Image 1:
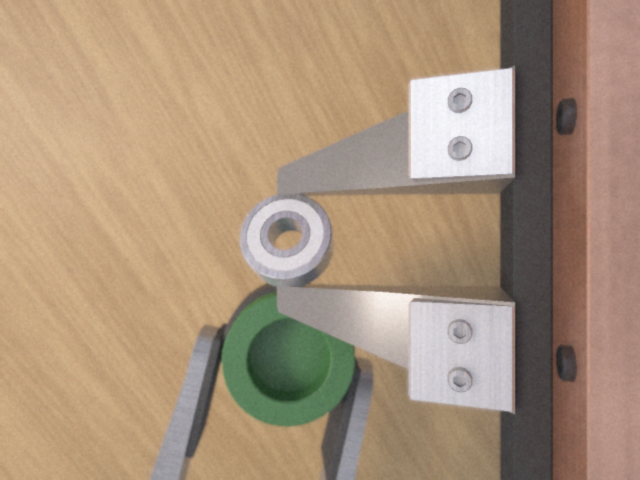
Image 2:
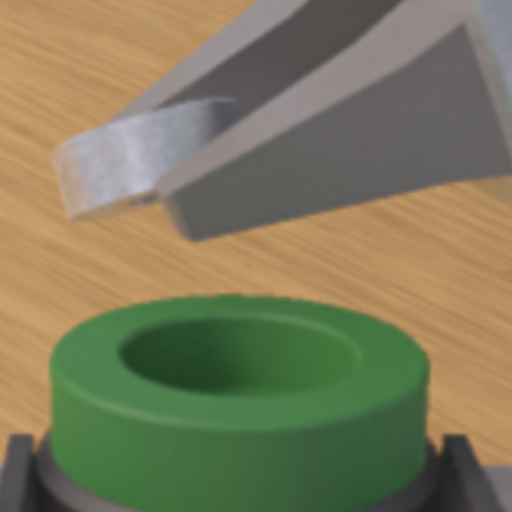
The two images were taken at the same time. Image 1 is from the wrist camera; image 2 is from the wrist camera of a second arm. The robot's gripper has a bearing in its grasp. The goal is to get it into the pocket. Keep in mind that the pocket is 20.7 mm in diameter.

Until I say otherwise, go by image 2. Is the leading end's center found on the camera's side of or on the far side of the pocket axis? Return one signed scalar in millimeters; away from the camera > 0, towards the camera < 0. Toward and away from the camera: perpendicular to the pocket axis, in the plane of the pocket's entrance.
27.6
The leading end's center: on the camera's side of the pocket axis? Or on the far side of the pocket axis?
Far side
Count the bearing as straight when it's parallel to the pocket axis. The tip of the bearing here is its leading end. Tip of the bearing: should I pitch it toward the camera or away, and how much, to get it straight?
Away, 19°
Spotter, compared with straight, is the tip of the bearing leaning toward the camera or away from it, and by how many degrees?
Toward the camera, 19°
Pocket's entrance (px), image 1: [289, 360]
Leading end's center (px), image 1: [290, 246]
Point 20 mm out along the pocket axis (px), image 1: [291, 390]
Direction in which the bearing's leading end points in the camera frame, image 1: [0.10, 0.38, 0.92]
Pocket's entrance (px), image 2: [238, 351]
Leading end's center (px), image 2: [162, 195]
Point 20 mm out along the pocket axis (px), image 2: [242, 127]
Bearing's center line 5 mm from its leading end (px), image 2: [149, 149]
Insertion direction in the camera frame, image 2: [0.00, 0.96, 0.30]
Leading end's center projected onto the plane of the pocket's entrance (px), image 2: [162, 260]
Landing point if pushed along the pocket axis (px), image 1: [290, 245]
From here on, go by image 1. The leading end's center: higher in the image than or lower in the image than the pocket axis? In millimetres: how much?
28.5 mm higher
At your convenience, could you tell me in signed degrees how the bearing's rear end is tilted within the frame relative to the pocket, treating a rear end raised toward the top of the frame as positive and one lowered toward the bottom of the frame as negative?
+22°
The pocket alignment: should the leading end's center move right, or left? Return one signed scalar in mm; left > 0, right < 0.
0.1
